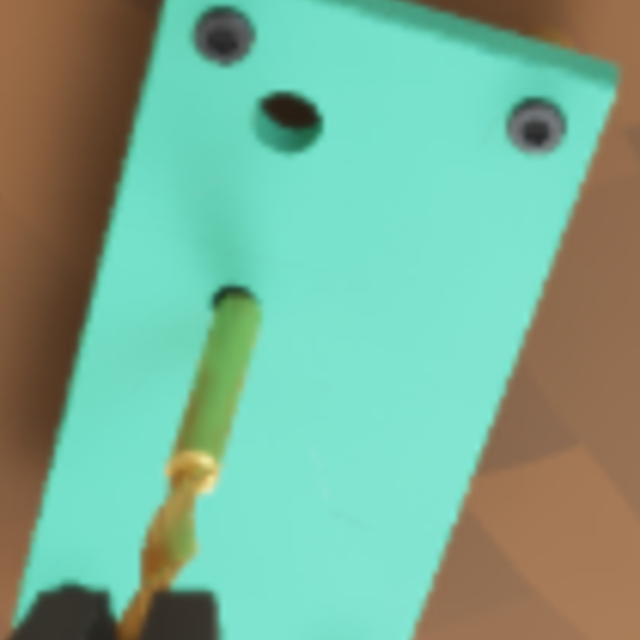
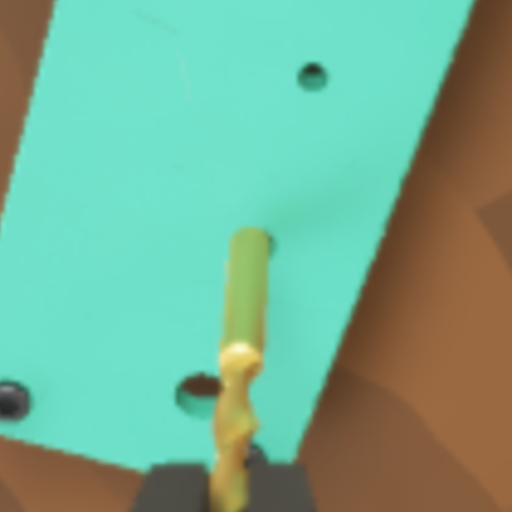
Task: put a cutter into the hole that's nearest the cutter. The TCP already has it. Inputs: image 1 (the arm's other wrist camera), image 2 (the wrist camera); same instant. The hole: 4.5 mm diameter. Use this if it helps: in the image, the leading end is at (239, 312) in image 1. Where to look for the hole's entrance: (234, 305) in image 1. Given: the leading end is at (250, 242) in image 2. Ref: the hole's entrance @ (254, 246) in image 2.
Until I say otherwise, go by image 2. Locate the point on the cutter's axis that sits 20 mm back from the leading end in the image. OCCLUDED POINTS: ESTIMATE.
(242, 344)
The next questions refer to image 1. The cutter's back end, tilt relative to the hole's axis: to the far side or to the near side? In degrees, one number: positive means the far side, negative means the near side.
-1.3
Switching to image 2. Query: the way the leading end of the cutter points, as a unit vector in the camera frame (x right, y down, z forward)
[-0.02, -0.58, 0.81]
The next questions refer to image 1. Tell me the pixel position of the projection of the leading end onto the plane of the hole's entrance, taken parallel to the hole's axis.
(239, 311)
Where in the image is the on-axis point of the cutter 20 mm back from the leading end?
(199, 446)
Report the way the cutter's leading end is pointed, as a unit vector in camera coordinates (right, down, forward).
[0.00, -0.49, 0.87]
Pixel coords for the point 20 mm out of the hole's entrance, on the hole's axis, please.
(192, 443)
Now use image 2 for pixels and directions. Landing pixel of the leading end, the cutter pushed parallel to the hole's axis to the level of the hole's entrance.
(250, 241)
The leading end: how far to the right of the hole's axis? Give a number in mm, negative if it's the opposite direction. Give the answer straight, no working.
-0.5
